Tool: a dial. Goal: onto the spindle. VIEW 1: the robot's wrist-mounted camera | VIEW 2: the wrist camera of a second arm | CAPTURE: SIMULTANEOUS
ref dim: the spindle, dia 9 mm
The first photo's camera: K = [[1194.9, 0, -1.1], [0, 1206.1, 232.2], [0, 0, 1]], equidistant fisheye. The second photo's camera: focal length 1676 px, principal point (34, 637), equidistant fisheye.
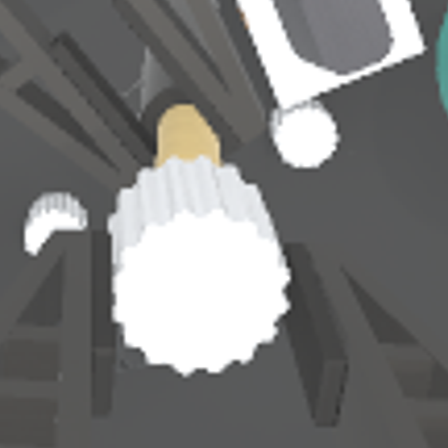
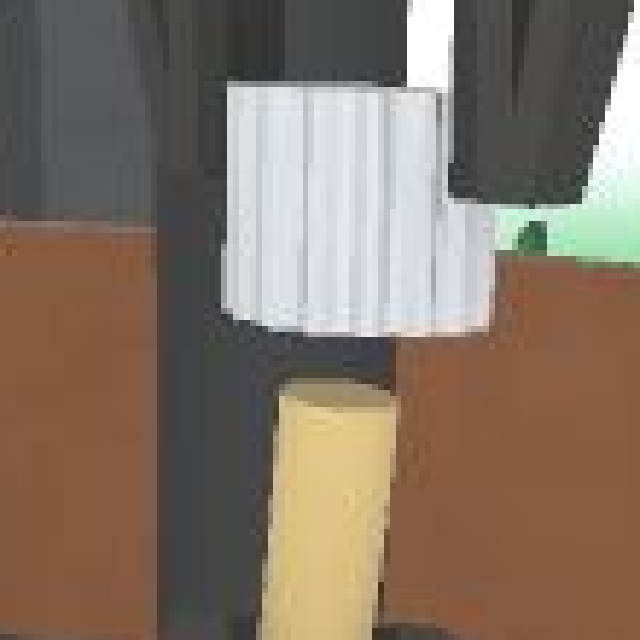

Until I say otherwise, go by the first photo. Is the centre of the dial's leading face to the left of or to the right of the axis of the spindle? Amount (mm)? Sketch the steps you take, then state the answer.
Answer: Leading end at (189, 232), spindle at (189, 203)
Gap along the axis ≈ 6.1 mm
Pushed straight on, it lands at (188, 213)
Its miss has a component of 1.3 px left
Scale that way ≈ 7.8 px/mm
Offset = 1.3 / 7.8 = 0.2 mm
So: Left, 0.2 mm
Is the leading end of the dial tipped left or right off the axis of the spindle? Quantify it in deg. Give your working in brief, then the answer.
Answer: Leading end at (189, 232)
10 mm back along its center line: (195, 267)
If it were straight, that would be at (189, 267)
The difference has a component of 5.8 px right
At about 8.61 px/mm, that's 5.8 / 8.61 = 0.7 mm
Its back end leans asin(0.7 / 10) = 4° that way, so its leading end points left
So: Left, 4°
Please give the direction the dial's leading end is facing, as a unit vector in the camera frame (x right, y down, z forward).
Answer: [0.07, -0.40, 0.91]
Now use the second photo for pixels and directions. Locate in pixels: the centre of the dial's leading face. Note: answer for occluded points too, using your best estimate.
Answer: (358, 313)
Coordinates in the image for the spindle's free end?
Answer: (340, 395)
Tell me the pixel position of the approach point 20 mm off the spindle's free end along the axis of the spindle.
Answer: (362, 131)
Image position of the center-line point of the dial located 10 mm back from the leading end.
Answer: (362, 181)
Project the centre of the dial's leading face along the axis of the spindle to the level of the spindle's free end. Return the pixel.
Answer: (351, 392)
